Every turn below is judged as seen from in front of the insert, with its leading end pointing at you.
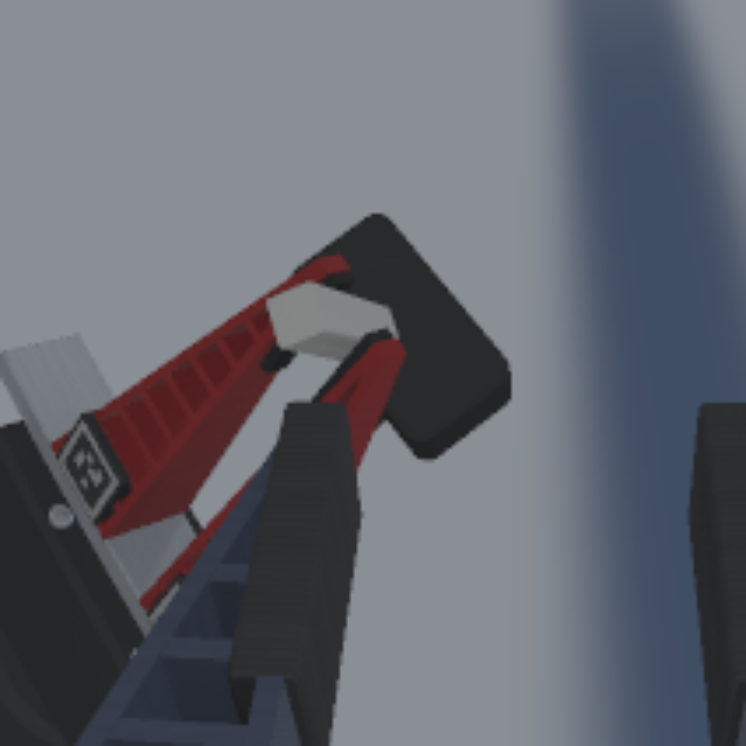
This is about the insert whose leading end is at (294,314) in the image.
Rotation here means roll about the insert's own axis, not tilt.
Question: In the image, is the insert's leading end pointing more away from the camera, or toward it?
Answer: toward
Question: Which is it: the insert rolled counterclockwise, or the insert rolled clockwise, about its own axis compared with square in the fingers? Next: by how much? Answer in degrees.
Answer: 17° clockwise
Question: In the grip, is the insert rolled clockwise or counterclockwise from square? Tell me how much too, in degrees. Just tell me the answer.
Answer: 17° clockwise
